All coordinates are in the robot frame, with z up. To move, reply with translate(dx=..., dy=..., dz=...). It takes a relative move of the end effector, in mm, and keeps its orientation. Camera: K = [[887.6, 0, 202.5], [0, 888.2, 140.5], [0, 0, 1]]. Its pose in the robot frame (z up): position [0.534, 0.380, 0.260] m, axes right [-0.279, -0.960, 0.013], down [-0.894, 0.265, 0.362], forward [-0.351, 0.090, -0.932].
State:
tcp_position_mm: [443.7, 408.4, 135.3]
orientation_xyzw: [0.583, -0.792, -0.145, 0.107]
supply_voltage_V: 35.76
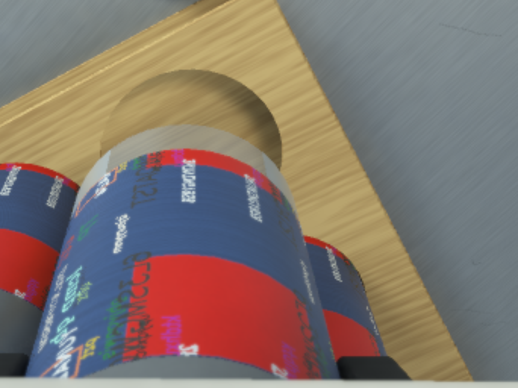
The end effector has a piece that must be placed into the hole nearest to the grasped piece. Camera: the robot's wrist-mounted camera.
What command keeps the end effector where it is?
translate(dx=0.0, dy=0.0, dz=0.0)
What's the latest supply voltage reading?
35.76 V
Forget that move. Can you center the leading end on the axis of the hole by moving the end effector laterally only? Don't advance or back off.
translate(dx=-4.7, dy=-0.2, dz=0.0)
